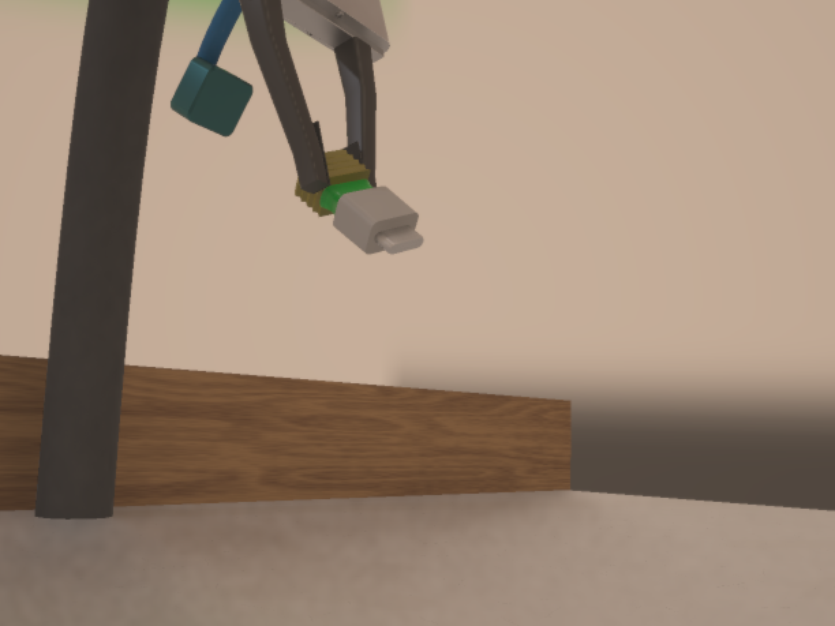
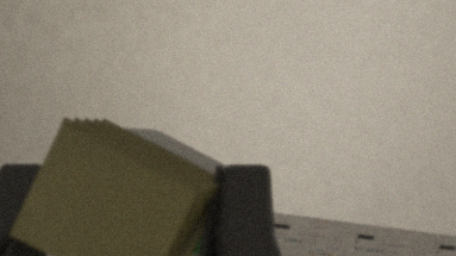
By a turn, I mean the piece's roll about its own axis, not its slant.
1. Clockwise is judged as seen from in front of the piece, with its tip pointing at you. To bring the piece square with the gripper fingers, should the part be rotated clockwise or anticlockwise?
Clockwise
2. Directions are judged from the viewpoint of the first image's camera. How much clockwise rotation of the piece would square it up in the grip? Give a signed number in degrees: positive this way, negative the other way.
27
